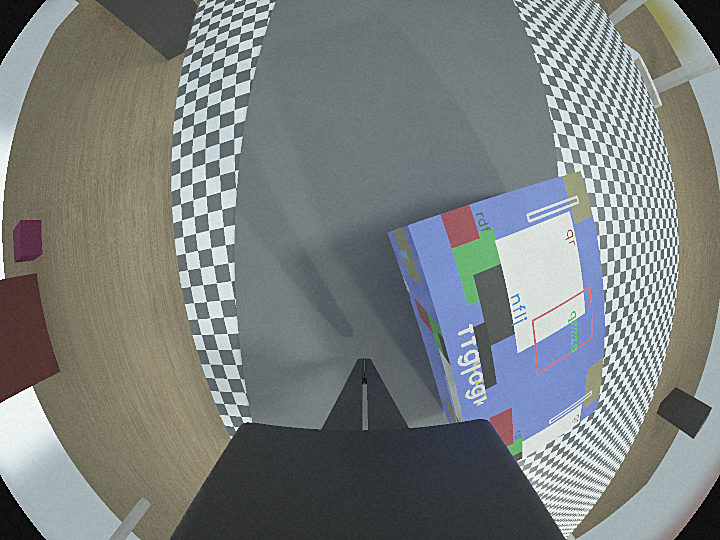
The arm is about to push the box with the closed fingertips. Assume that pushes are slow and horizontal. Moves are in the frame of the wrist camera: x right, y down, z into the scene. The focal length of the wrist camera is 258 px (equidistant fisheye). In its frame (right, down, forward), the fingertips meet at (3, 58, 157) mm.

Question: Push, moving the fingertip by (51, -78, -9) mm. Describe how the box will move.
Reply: It slides, and turns clockwise by about 30° (seen from above).
